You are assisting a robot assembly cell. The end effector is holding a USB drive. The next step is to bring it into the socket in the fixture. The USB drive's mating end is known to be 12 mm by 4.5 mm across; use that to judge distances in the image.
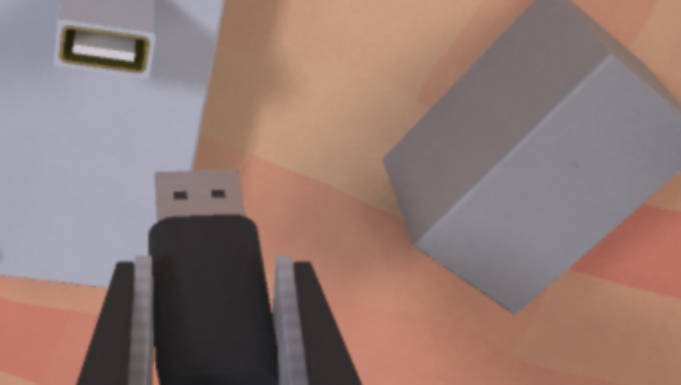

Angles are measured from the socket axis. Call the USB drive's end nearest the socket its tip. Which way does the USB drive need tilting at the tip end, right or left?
Right

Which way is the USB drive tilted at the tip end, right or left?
Left

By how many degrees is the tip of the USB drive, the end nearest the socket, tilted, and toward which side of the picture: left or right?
2.7° to the left

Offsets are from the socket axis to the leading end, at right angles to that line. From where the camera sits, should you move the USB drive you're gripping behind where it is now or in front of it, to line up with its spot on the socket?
In front

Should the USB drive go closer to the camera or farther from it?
Closer

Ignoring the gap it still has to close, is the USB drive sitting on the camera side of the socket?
No

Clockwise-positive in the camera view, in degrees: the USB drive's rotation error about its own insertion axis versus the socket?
-9.5°

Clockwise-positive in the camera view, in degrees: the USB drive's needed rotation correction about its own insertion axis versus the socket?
9.5°

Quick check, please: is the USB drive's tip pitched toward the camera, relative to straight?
Yes

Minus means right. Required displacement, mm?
14.1 mm
